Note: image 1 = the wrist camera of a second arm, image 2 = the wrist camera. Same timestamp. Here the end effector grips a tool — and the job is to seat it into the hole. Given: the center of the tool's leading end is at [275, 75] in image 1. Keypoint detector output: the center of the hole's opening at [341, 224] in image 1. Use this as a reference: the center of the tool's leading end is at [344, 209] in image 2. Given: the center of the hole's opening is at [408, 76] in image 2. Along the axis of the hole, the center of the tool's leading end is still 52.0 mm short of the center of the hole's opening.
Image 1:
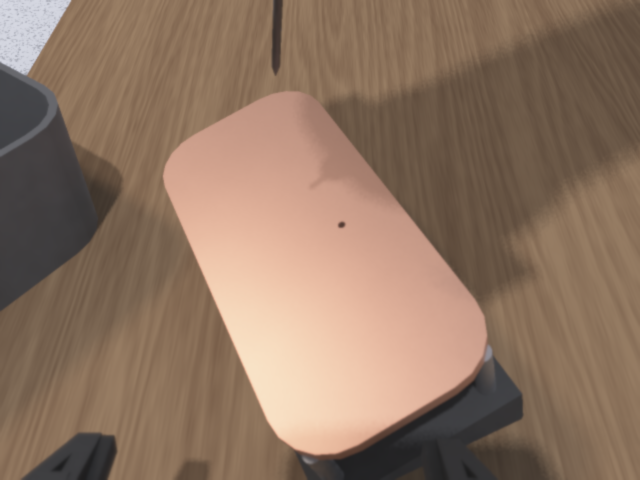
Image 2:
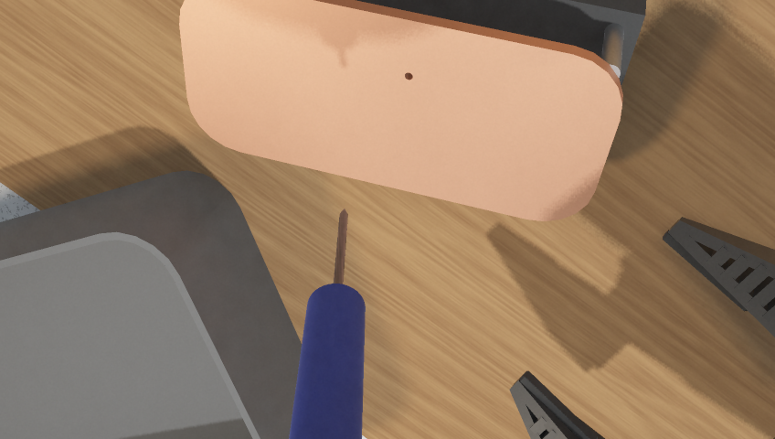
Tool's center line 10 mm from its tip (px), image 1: [276, 38]
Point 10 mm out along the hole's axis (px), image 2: [399, 98]
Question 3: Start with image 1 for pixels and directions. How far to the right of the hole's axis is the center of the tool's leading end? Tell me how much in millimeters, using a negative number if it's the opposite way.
-1.1
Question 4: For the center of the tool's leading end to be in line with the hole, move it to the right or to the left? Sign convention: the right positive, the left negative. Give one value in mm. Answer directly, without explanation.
1.1
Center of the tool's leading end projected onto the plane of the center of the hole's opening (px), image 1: [336, 222]
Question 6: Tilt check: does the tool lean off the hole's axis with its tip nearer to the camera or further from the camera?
Further
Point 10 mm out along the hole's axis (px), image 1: [332, 202]
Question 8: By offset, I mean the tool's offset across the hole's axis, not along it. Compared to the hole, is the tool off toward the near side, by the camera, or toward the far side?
Toward the far side, 1.6 mm.
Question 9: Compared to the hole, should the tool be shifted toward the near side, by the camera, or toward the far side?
Toward the near side, 1.6 mm.
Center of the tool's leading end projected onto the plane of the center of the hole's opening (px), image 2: [401, 77]
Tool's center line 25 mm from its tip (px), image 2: [339, 271]
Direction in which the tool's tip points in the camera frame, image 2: [-0.01, -0.48, 0.88]
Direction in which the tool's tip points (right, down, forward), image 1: [-0.09, 0.52, 0.85]
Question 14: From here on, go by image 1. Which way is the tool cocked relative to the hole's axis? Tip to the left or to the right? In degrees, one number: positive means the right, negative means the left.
-18
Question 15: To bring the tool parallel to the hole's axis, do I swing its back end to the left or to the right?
Left
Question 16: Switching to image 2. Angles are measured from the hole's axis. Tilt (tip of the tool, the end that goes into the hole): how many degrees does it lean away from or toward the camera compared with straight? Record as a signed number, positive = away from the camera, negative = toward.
19°
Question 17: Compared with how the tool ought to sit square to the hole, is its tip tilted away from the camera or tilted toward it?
Away from the camera
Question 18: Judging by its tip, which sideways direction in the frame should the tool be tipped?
Right
